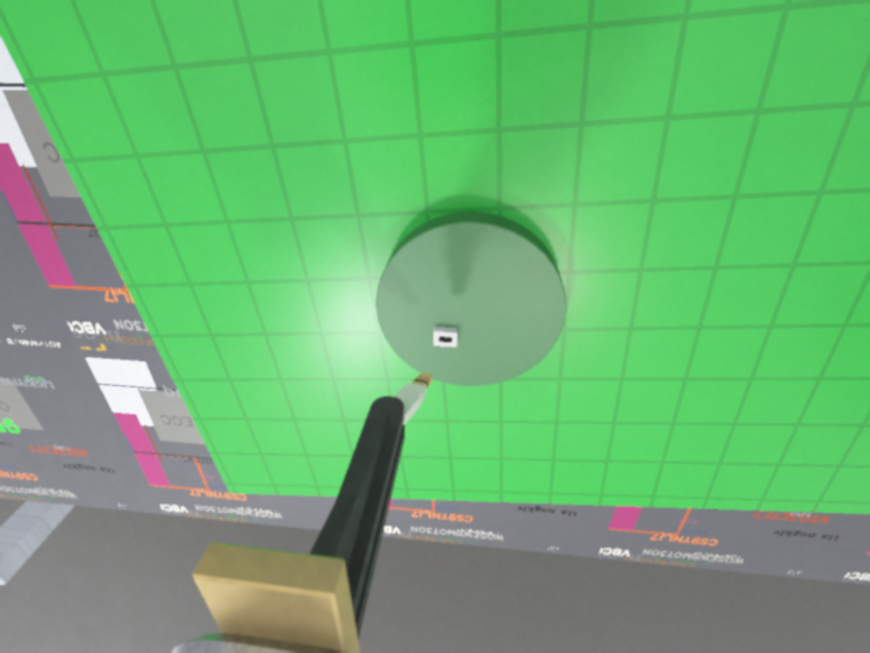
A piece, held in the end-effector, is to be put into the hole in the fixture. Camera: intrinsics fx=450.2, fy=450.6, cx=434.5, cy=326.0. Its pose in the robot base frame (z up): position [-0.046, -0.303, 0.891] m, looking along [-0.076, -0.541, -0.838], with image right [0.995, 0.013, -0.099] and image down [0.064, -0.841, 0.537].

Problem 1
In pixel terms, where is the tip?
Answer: (427, 375)
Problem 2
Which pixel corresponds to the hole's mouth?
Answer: (445, 339)
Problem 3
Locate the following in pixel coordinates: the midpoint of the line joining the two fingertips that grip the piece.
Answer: (391, 411)
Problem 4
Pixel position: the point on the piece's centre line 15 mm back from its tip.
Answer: (412, 394)
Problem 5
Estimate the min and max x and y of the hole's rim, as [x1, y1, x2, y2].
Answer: [438, 335, 452, 343]
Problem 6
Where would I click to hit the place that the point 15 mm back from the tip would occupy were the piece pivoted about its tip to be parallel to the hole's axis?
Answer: (423, 399)
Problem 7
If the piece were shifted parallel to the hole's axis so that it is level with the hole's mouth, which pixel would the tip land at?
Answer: (434, 336)
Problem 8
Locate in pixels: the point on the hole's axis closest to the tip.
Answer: (439, 378)
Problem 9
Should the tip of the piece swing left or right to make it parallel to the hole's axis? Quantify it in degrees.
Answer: 17.5° left
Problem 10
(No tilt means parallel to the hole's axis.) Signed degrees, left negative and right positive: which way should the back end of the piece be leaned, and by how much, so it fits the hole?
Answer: +17.5°
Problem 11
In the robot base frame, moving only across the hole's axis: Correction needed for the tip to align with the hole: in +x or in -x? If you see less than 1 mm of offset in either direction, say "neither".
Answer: +x
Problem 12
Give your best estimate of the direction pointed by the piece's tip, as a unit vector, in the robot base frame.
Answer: [0.29, -0.12, -0.95]
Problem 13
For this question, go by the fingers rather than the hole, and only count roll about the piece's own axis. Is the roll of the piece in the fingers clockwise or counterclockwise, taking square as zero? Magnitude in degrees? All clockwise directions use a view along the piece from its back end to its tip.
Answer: Can't tell exactly from this view: somewhere between 19.0° clockwise and 11.0° counterclockwise. I'd look again from closer, or from another side.
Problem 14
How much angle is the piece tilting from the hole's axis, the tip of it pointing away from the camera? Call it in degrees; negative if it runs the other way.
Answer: 5.5
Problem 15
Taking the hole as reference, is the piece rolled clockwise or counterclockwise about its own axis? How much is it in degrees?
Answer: Unclear from this view: somewhere between 12.0° clockwise and 17.0° counterclockwise. I'd look again from closer, or from another side.
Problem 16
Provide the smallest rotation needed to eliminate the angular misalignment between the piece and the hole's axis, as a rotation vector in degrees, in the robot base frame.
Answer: [7, 17, 0]
